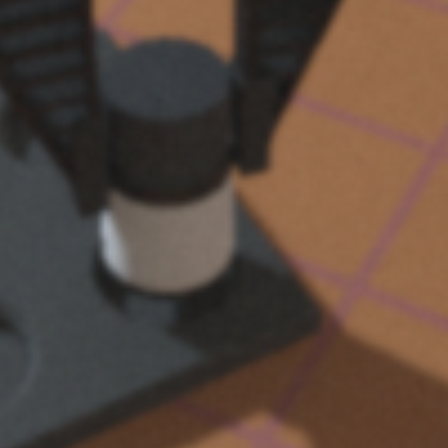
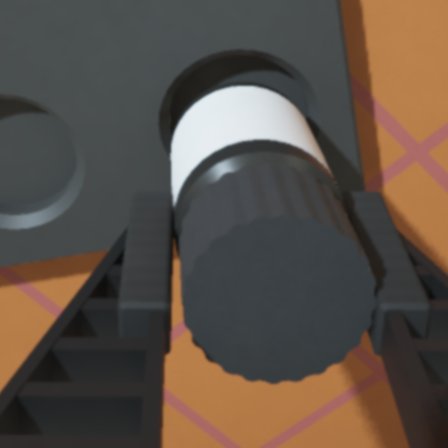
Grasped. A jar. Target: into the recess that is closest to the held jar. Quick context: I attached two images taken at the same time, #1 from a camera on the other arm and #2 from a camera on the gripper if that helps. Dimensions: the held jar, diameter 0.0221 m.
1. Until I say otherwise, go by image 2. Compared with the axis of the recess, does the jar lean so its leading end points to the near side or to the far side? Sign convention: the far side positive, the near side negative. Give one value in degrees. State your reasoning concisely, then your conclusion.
Leading end at (239, 141)
30 mm back along its center line: (264, 243)
If it were straight, that would be at (255, 265)
The difference has a component of 20.6 px to the near side
At about 6.6 px/mm, that's 20.6 / 6.6 = 3.1 mm
Its rear end leans asin(3.1 / 30) = 6° that way, so its leading end points to the far side
So: 6
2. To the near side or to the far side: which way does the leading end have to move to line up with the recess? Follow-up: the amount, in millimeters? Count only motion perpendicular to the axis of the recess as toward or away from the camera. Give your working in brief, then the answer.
Image 2: leading end at (239, 141), recess at (239, 123)
Image 1: leading end at (168, 263), recess at (166, 266)
Let g be the gap along the axis, d the offset away from image 2's camera, and s the offset to the right in image 2
s ≈ -0.4 mm
In image 2 it looks 2.9 mm out along the axis: 0.49 g + 0.87 d = 2.9
In image 1 it looks 0.6 mm out along the axis: 0.62 g - 0.71 d + 0.33 s = 0.6
Solving: g = 3.0 mm, d = 1.6 mm
So: Near side, 1.6 mm
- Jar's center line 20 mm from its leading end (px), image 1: (167, 178)
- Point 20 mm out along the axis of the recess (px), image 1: (165, 193)
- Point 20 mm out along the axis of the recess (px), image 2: (248, 193)
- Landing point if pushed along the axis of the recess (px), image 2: (238, 132)
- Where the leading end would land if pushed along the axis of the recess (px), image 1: (168, 273)
